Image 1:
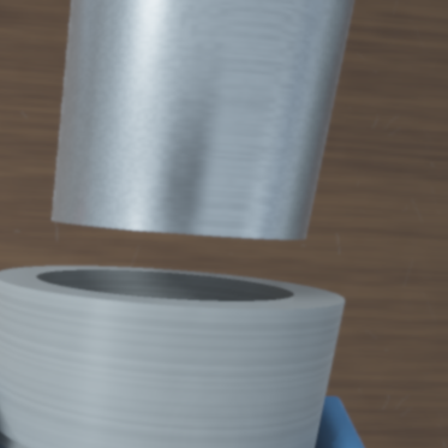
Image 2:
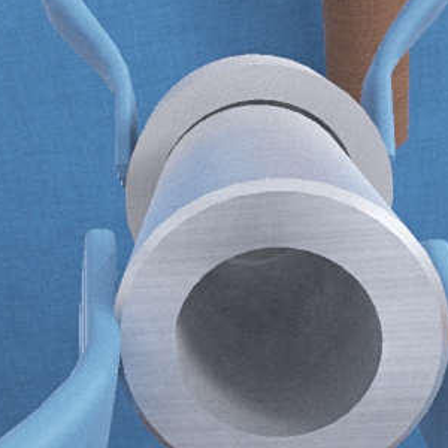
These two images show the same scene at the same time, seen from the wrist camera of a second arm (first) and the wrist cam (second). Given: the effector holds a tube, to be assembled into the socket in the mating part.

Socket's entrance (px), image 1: [160, 283]
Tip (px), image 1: [173, 228]
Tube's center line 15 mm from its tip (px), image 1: [191, 106]
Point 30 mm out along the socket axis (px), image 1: [189, 40]
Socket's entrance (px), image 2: [256, 198]
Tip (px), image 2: [254, 203]
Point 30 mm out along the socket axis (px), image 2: [267, 244]
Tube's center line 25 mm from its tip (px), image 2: [260, 242]
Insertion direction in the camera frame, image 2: [0.14, -0.29, 0.95]
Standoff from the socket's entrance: 7.3 mm
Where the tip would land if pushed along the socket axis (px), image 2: [251, 194]
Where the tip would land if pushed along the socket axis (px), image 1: [166, 283]

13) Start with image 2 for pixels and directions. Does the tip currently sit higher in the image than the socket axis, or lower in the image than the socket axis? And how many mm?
Higher, 0.8 mm

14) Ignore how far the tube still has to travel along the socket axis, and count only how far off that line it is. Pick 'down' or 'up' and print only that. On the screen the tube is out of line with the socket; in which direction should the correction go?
down

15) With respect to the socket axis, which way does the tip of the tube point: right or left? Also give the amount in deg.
Right, 1 degree

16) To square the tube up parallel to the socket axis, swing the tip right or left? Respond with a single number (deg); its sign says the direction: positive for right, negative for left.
-1

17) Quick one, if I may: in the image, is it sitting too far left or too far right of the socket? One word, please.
left

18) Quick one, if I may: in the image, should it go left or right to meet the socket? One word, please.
right
